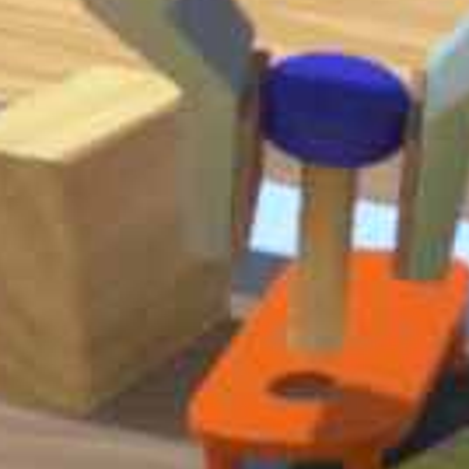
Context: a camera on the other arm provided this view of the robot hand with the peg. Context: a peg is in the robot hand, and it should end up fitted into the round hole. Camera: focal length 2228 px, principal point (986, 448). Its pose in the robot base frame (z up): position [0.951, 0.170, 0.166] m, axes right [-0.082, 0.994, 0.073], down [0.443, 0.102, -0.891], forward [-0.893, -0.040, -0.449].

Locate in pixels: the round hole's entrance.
(304, 385)
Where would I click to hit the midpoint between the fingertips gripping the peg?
(325, 231)
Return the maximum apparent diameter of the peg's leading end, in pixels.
46 px
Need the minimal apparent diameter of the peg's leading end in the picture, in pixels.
25 px
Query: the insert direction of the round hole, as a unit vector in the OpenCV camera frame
[-0.07, 0.89, 0.45]
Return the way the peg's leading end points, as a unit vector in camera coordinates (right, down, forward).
[-0.24, 0.79, 0.57]
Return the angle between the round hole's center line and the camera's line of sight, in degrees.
65°
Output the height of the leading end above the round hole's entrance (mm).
6.5 mm
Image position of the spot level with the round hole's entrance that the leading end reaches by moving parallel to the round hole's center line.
(318, 387)
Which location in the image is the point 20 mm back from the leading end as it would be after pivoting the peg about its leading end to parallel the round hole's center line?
(307, 215)
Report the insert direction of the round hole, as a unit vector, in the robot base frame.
[0.00, 0.00, -1.00]
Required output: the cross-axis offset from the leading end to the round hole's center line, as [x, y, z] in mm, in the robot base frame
[-0.1, -2.2, 0.0]
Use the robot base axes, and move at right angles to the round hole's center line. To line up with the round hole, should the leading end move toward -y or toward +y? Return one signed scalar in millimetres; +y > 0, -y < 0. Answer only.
-2.2
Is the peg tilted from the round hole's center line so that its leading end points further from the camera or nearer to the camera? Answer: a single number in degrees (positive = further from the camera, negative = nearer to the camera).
11
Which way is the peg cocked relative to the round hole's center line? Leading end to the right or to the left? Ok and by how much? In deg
left, 7°
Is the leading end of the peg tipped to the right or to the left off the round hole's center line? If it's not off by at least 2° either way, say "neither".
left
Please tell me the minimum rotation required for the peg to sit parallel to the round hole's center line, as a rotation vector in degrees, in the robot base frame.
[10, -8, 0]
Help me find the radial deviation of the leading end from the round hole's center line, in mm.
2.2 mm
